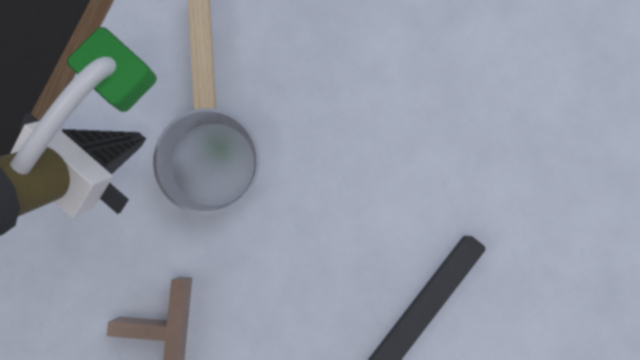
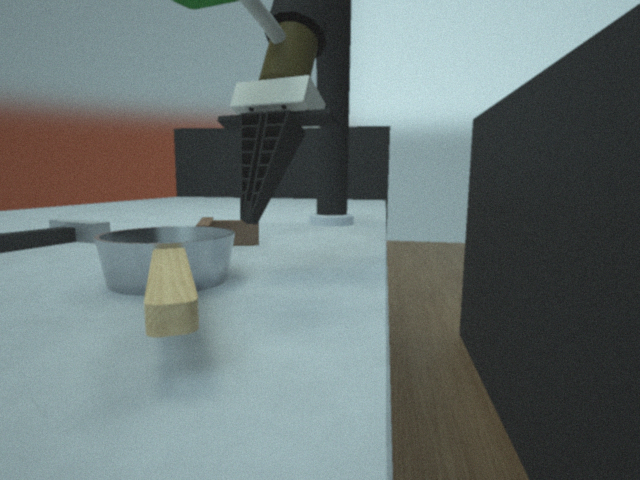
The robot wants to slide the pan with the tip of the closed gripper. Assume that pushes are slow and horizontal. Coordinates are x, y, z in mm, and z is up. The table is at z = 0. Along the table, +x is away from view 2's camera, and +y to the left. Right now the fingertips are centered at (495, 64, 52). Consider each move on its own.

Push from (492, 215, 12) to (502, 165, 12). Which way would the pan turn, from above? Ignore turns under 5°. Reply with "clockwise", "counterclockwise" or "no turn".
clockwise

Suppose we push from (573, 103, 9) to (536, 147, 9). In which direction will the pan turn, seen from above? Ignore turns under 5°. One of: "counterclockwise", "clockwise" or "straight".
counterclockwise

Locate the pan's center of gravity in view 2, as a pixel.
(169, 265)

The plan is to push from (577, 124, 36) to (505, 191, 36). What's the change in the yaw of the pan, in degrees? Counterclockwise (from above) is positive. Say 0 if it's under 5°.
33

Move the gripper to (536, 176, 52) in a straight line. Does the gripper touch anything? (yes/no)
no

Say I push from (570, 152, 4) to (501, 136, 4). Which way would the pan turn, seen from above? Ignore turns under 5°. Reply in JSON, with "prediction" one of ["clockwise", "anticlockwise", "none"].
{"prediction": "none"}

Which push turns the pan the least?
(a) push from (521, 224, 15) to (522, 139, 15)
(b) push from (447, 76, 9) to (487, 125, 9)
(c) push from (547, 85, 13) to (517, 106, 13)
(c)

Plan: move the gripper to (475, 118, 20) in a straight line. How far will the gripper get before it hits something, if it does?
About 18 mm

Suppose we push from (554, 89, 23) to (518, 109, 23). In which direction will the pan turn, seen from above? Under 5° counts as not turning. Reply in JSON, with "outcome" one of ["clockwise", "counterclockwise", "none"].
{"outcome": "none"}

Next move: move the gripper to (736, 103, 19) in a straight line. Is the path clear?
No.
